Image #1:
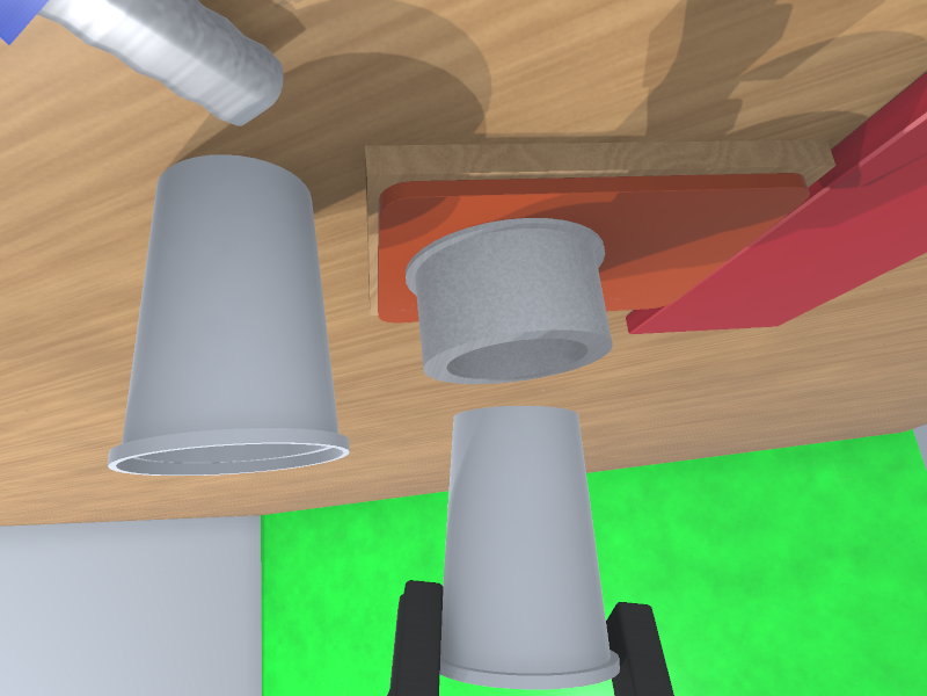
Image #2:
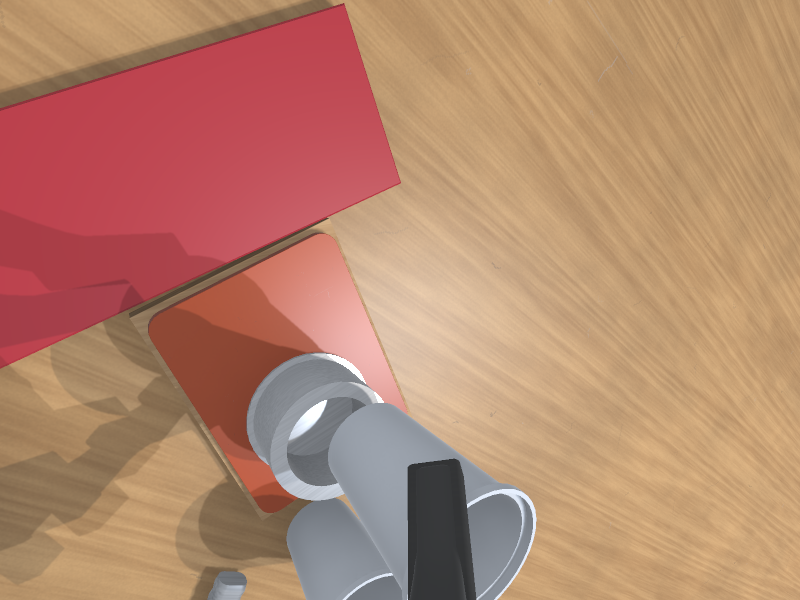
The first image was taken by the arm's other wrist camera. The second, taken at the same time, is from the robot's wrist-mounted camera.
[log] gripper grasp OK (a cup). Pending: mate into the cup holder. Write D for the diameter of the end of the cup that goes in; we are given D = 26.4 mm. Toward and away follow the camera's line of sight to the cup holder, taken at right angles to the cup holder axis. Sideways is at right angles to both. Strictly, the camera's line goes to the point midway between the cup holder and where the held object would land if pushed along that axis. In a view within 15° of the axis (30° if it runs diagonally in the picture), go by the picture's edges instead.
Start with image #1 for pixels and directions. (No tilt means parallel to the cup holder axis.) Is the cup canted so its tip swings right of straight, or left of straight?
Right
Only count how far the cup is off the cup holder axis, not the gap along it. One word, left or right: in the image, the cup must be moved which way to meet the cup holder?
right
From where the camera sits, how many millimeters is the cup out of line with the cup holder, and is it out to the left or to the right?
1.9 mm, to the left
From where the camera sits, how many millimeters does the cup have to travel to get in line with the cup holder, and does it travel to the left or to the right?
1.9 mm, to the right
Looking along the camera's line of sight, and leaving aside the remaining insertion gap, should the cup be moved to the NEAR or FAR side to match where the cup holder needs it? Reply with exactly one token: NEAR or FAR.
NEAR
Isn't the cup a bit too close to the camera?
No
